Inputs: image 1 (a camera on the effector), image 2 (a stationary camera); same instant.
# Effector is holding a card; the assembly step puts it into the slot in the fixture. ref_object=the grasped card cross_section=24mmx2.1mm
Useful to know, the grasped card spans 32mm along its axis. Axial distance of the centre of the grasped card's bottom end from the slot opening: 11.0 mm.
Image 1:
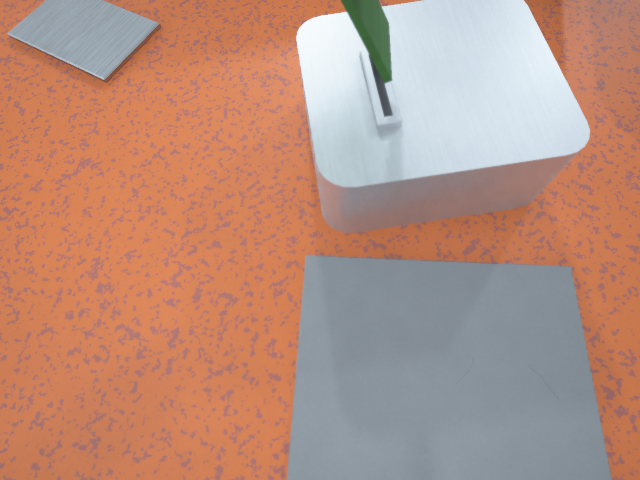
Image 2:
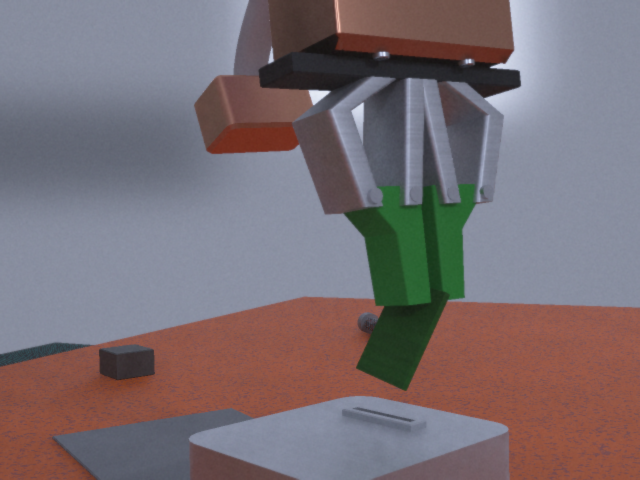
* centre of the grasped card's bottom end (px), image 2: (379, 379)
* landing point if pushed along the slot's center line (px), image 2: (380, 414)

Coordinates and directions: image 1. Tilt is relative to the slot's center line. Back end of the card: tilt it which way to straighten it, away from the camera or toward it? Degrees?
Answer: Toward the camera, 3°

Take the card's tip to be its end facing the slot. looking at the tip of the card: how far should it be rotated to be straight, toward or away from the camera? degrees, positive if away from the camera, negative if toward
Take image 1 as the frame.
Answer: +3°

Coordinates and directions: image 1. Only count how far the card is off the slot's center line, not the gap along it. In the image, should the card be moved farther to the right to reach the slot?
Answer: No

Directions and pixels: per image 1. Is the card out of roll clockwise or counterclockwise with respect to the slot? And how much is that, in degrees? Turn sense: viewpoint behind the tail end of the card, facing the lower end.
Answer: 9° clockwise

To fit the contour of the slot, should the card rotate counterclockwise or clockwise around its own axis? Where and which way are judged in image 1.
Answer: counterclockwise
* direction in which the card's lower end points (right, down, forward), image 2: [-0.43, 0.89, -0.13]
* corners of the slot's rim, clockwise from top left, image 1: (368, 54), (376, 53), (393, 115), (384, 116)
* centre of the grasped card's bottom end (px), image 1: (387, 52)
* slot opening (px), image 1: (380, 83)
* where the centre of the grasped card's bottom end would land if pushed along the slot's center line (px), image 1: (383, 83)
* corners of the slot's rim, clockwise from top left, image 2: (351, 408), (357, 407), (415, 420), (410, 421)
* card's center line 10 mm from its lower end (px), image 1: (372, 21)

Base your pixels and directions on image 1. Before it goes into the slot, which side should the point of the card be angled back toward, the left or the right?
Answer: It should be angled back toward the left.

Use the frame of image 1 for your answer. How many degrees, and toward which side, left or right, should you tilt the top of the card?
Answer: 29 degrees, right
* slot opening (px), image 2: (382, 414)
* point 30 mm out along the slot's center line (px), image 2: (380, 317)

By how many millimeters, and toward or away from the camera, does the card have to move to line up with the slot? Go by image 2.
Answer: 0.7 mm away from the camera.

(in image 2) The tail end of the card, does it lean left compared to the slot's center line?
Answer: no

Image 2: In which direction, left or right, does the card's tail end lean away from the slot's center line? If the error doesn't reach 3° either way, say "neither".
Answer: right
